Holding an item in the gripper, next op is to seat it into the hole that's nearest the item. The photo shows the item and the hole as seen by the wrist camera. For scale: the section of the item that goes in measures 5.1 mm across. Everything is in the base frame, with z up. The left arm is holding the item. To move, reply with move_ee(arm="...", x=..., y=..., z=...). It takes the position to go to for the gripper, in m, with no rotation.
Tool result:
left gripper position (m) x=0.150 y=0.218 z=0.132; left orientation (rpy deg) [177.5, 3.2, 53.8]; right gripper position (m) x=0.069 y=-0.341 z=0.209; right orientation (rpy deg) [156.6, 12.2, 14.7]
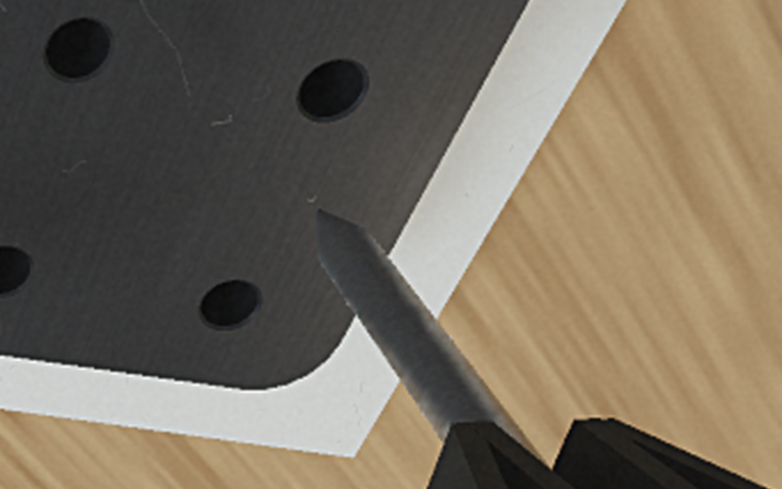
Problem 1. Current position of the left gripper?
x=0.150 y=0.218 z=0.132
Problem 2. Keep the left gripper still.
move_ee(arm="left", x=0.150, y=0.218, z=0.132)
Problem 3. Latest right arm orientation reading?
[156.6, 12.2, 14.7]
